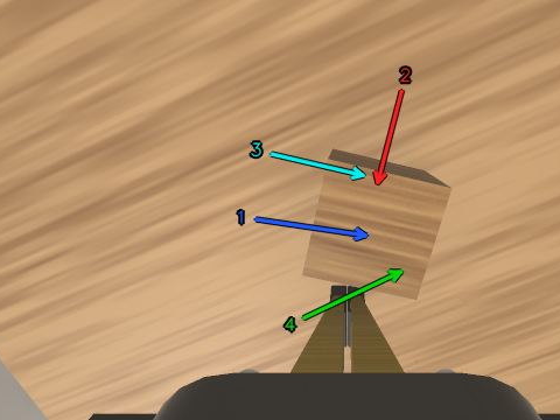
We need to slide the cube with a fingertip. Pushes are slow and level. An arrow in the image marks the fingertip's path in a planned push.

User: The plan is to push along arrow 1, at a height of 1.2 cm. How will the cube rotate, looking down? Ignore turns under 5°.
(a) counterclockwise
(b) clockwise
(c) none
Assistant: a
